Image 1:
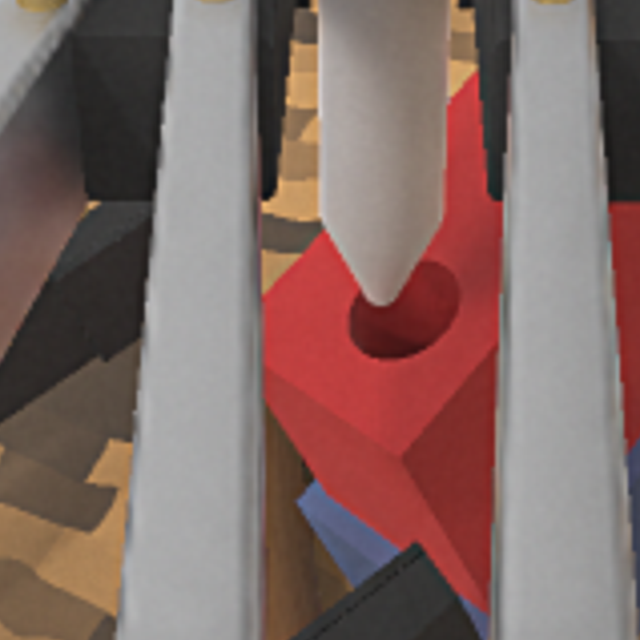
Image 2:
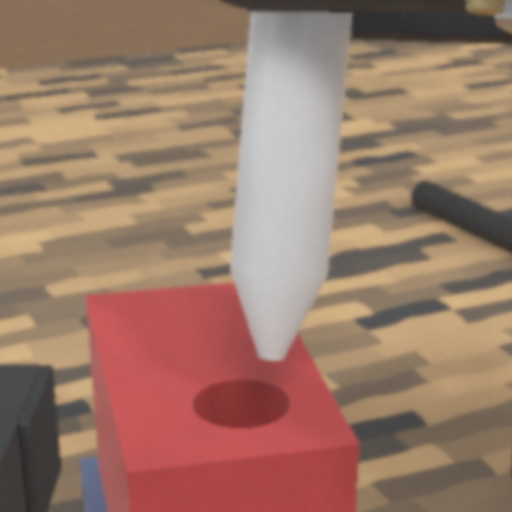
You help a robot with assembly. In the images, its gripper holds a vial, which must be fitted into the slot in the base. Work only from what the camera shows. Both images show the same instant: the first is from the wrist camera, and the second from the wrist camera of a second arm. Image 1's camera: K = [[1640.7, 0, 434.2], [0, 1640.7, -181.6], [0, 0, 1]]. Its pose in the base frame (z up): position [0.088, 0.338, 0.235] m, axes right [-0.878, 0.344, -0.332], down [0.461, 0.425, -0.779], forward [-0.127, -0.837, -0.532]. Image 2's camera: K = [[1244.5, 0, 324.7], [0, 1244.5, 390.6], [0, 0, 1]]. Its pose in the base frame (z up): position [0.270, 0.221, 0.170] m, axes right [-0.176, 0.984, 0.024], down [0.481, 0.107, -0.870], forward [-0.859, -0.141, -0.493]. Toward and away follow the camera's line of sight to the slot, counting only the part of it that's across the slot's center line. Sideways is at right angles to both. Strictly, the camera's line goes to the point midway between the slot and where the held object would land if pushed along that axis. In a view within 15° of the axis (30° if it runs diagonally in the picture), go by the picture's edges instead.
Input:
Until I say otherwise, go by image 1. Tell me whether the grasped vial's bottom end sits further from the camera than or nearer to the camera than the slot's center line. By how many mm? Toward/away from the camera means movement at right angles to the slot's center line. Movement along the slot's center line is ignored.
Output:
nearer, 5 mm
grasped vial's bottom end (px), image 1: (381,294)
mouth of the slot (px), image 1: (403,308)
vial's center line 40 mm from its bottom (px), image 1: (383,38)
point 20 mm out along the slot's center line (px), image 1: (350,212)
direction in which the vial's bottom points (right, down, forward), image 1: [-0.02, 0.89, 0.45]
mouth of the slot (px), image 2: (241,403)
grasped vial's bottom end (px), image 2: (271,358)
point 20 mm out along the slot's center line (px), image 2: (240,294)
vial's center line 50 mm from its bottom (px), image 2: (299,42)
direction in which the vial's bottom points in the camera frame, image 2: [-0.09, 0.99, 0.14]
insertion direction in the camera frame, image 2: [-0.02, 0.87, 0.49]
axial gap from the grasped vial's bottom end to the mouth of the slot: 10 mm
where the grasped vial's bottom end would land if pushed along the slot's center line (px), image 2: (270,411)
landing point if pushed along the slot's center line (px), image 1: (407,340)
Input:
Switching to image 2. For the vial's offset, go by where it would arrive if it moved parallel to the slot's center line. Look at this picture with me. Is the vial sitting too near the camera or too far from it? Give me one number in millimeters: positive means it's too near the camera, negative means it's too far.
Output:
+3 mm
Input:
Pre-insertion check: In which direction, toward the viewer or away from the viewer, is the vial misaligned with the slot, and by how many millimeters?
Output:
Toward the viewer, 3 mm
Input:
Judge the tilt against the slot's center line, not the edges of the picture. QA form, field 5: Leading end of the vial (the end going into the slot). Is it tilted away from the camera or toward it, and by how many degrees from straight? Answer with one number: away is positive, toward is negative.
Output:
-21°
